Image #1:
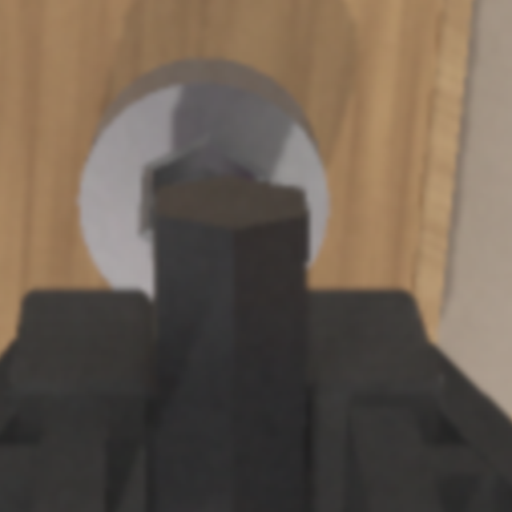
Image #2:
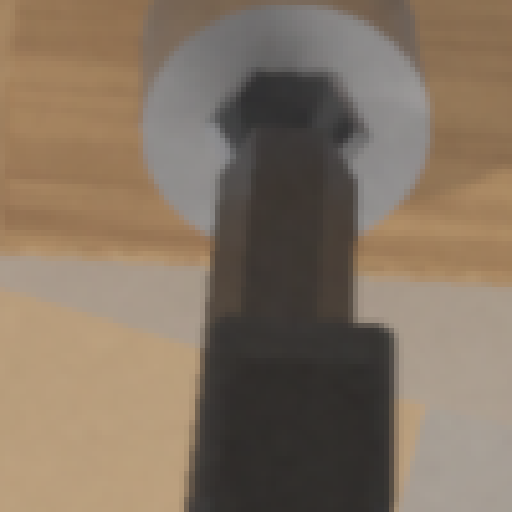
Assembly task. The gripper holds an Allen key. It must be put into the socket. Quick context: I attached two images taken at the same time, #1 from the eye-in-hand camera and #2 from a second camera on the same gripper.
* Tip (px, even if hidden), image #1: [204, 222]
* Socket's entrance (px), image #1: [203, 205]
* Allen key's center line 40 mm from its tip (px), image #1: [224, 460]
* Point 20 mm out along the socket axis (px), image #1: [201, 278]
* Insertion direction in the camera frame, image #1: [0.03, -0.23, 0.97]
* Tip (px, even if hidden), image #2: [289, 173]
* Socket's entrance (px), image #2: [287, 132]
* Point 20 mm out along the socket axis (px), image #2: [302, 314]
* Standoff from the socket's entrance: 4.8 mm
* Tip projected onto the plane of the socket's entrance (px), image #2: [285, 133]
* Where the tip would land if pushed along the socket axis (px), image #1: [204, 206]
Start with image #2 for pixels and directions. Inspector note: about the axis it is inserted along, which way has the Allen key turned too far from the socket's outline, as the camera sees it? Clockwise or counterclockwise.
counterclockwise
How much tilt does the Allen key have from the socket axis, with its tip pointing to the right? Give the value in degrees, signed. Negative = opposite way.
+5
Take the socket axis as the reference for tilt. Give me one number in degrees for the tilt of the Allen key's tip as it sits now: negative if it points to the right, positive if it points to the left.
-5°
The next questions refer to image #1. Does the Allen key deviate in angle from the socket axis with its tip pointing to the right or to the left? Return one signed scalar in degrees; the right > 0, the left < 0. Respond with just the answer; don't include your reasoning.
-2
